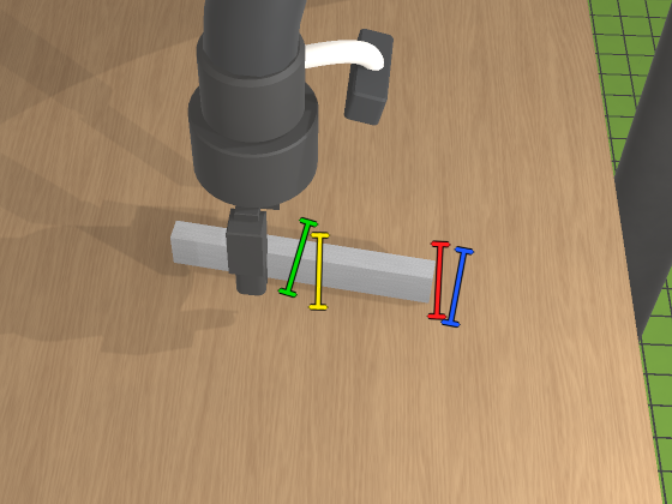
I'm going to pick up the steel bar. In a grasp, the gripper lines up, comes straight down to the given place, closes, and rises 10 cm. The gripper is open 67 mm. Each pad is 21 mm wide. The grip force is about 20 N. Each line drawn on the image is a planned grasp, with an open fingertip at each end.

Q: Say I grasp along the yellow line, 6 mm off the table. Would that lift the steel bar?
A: Yes
